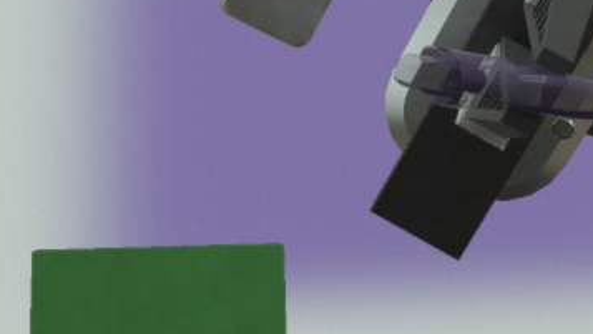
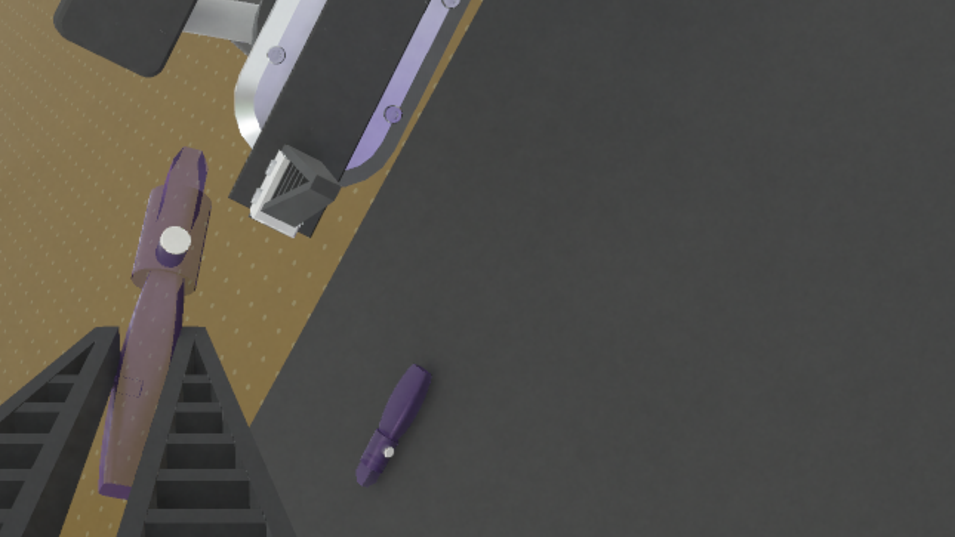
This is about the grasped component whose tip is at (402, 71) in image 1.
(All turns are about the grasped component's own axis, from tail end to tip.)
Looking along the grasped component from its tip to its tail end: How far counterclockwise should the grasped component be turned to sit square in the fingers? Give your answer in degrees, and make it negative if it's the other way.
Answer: -16
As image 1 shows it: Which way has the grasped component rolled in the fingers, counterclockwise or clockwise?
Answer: Counterclockwise
